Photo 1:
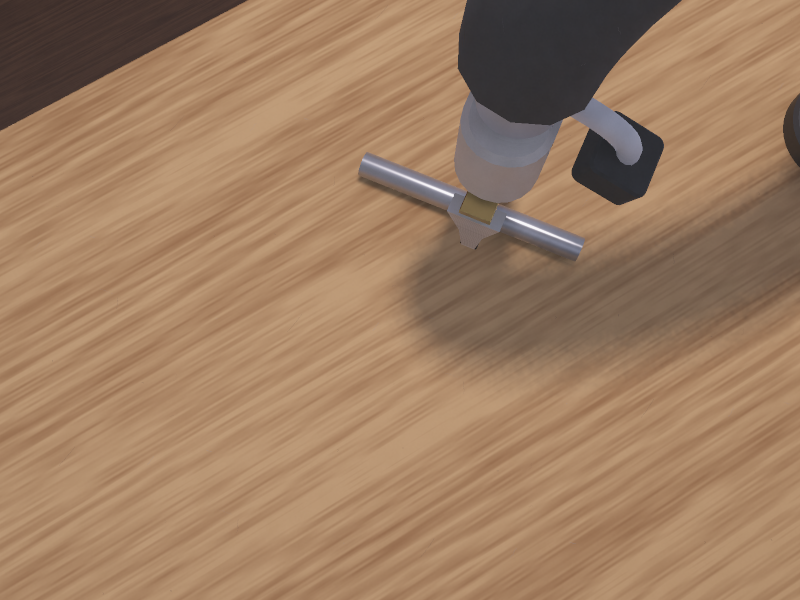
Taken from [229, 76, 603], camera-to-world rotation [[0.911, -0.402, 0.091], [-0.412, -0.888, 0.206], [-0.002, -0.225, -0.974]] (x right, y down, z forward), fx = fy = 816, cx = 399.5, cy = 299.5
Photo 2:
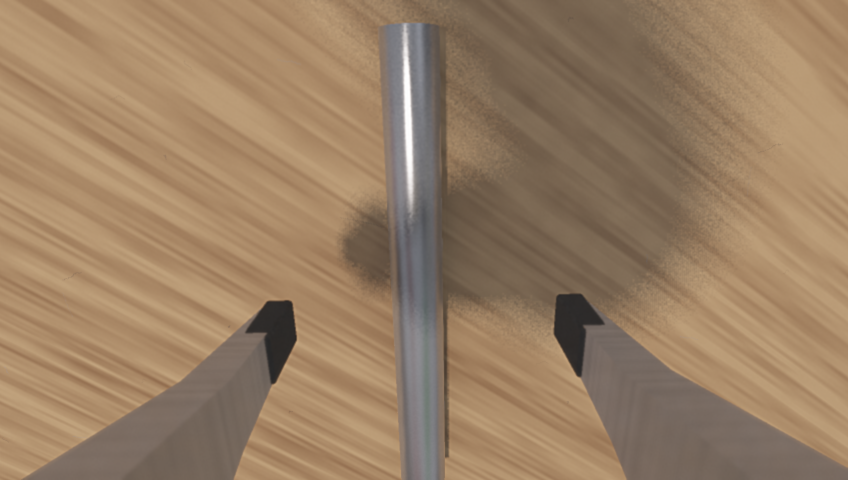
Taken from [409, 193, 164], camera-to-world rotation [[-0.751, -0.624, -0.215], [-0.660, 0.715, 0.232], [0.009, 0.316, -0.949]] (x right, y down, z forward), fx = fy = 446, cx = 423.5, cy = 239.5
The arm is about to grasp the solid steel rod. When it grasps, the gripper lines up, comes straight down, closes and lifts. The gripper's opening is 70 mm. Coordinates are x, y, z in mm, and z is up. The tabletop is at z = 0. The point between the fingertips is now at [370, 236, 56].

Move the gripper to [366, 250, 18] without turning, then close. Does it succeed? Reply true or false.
false
